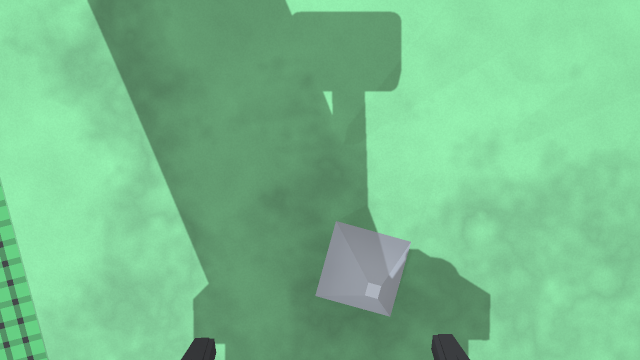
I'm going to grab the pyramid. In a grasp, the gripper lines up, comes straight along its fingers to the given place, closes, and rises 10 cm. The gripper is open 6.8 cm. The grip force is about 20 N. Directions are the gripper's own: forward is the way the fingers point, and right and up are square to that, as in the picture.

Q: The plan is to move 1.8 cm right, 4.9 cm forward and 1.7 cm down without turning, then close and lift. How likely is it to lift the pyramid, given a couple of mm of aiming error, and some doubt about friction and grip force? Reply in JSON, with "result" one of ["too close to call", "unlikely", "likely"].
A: {"result": "likely"}

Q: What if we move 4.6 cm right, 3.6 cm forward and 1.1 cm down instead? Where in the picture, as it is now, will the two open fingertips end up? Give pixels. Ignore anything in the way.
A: (353, 296) and (525, 293)

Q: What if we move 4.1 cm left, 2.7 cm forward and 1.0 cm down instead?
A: (121, 312) and (303, 309)
